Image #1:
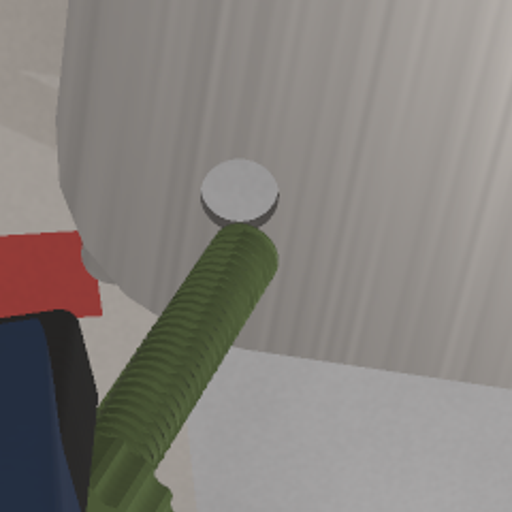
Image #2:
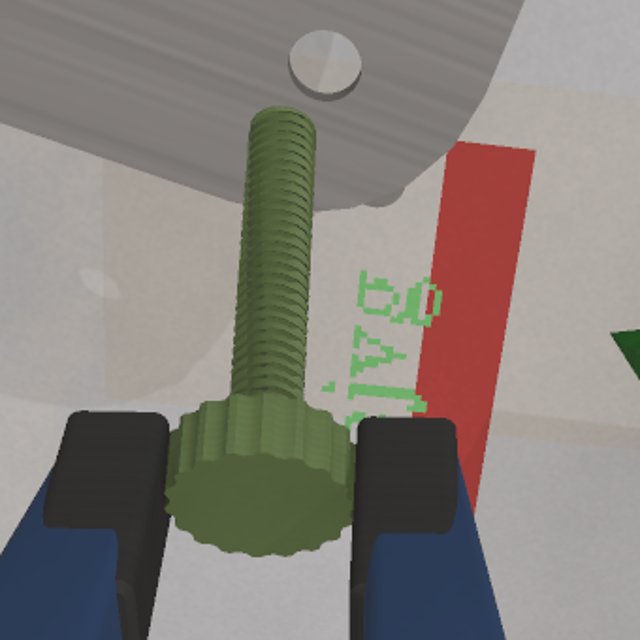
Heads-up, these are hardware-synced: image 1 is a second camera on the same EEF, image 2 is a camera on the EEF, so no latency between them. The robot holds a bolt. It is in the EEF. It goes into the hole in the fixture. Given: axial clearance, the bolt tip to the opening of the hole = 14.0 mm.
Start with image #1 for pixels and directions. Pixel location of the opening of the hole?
(239, 195)

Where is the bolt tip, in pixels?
(246, 253)

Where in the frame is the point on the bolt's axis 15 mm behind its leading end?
(168, 373)

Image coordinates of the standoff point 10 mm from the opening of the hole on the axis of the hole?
(240, 259)

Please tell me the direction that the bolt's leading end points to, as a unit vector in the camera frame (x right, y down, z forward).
[0.30, -0.65, 0.70]

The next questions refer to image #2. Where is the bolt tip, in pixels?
(283, 129)

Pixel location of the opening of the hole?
(325, 66)

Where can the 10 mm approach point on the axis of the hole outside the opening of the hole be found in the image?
(319, 117)

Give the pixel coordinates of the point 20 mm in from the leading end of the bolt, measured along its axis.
(270, 342)

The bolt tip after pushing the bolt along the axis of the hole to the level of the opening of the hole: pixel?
(293, 55)

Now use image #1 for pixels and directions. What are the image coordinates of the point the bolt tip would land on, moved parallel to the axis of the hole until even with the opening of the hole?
(244, 163)

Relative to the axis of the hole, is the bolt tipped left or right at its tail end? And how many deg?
19 degrees left

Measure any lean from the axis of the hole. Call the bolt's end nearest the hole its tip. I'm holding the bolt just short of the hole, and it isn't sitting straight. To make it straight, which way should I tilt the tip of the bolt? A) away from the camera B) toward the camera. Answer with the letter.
A

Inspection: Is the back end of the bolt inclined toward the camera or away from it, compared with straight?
The back end is inclined 3° away from the camera.

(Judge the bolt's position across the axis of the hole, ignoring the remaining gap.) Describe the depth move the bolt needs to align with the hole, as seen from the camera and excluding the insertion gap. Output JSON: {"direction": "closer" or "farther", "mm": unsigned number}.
{"direction": "farther", "mm": 2.6}

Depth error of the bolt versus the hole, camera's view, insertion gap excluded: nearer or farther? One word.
nearer

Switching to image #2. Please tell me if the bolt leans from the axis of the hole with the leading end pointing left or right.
Left

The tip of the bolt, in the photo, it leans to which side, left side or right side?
left

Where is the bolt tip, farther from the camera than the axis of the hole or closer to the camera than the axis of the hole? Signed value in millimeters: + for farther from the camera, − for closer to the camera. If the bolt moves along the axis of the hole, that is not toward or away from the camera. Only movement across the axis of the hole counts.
-0.4

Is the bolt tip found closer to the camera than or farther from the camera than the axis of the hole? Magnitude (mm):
0.4 mm closer
